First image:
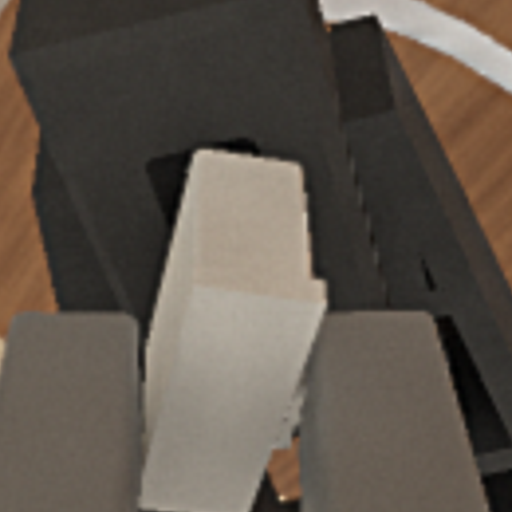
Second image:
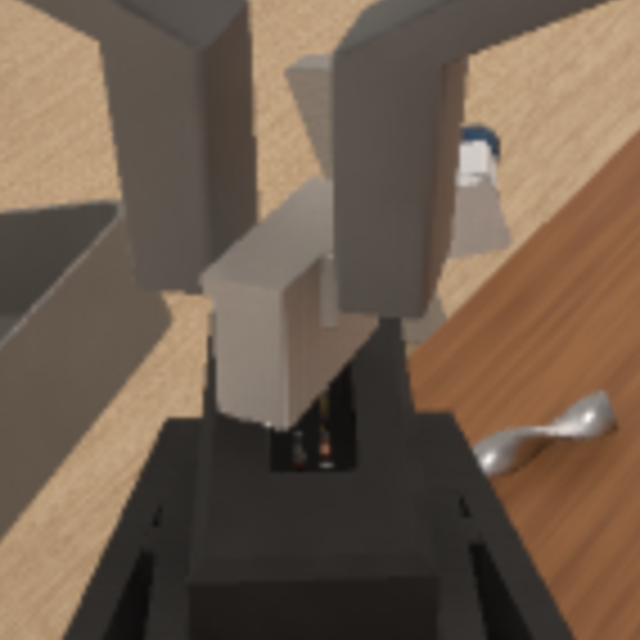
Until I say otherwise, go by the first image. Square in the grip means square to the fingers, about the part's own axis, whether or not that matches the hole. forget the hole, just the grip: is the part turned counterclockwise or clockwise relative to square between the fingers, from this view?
clockwise
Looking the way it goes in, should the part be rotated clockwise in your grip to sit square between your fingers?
No
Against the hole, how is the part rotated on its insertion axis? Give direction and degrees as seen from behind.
Clockwise 27°
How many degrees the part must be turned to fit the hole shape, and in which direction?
27° counterclockwise
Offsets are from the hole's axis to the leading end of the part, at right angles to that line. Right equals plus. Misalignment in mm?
-1 mm
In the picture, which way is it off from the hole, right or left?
left
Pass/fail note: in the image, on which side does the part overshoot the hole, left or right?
Left
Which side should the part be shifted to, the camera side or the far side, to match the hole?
The far side, 2 mm.
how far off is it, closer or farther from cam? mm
closer, 2 mm
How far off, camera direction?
2 mm too close to the camera.
